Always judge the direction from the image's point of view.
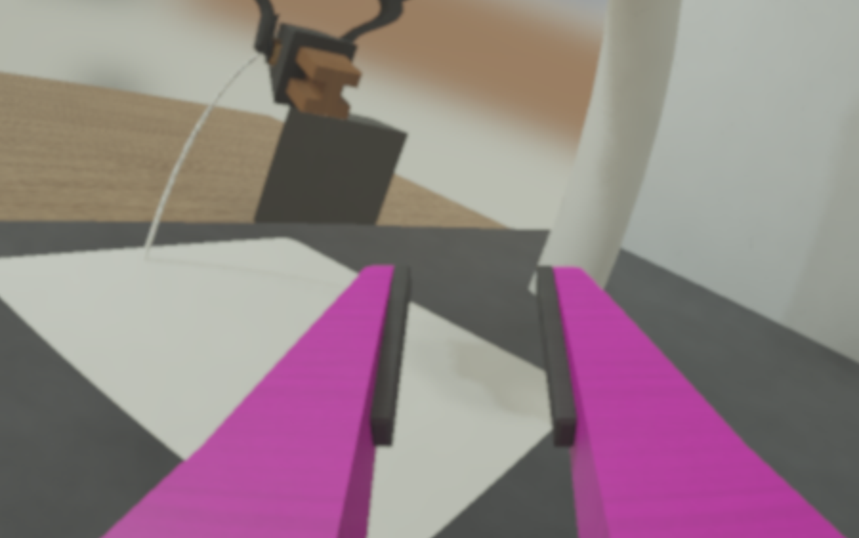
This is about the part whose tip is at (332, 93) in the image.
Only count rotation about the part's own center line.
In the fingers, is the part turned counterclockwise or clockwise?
counterclockwise
